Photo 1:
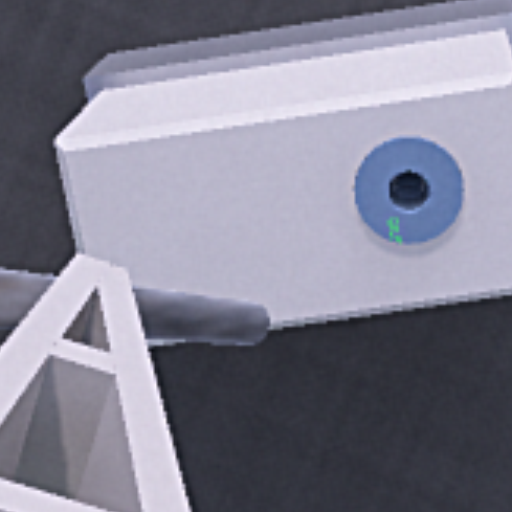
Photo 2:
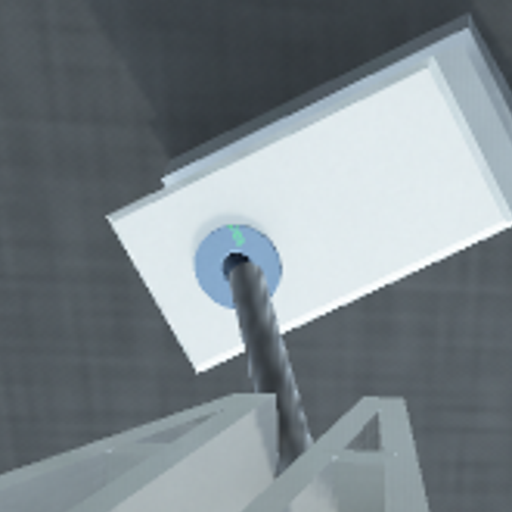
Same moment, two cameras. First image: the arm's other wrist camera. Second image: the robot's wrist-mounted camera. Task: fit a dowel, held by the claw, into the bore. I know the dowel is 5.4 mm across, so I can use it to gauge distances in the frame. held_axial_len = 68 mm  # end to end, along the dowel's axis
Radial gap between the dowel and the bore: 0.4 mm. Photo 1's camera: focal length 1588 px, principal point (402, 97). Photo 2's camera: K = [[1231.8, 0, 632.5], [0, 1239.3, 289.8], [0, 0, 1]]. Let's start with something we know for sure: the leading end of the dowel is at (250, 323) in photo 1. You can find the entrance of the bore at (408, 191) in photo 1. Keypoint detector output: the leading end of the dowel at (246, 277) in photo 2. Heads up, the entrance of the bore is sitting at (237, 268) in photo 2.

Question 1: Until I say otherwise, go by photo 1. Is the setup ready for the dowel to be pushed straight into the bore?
Not yet. Swing the dowel's rear end 20.6° to the right and 19.5° further from the camera, pivoting on its tip. Shift the dowel 18.4 mm to the right and 7.3 mm nearer to the camera. Then slide it straight in.

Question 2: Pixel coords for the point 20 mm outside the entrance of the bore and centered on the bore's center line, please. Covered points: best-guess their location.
(408, 230)

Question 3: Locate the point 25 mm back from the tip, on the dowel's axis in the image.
(161, 314)

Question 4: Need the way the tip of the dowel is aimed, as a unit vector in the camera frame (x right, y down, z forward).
[0.31, 0.17, 0.94]

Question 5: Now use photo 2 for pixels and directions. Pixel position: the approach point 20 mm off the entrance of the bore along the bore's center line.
(200, 294)

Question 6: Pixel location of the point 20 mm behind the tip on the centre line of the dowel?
(263, 343)

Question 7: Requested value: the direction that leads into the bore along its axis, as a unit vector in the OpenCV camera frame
[0.02, -0.25, 0.97]

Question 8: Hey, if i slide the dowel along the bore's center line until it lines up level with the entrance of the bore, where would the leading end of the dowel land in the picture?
(323, 219)

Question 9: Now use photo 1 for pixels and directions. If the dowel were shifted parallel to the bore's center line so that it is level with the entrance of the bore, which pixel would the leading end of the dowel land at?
(282, 218)
